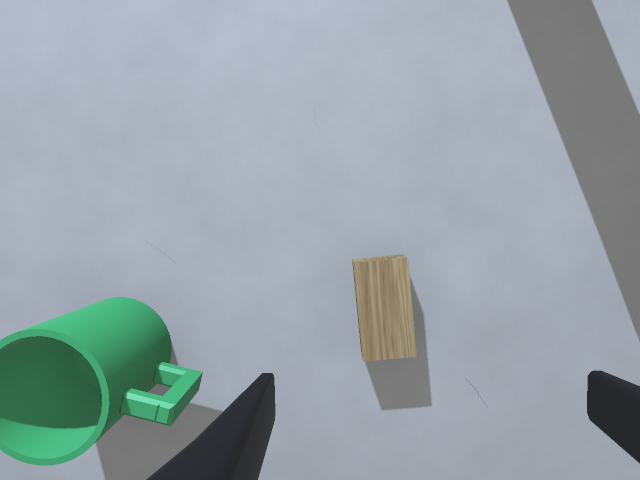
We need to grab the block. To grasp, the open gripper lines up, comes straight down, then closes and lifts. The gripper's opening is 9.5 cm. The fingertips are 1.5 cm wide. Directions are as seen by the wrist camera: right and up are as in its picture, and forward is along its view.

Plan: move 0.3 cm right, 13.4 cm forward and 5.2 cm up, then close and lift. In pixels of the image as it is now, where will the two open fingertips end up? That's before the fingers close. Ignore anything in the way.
(302, 234) and (457, 231)

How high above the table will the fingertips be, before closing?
1.3 cm

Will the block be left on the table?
Yes.
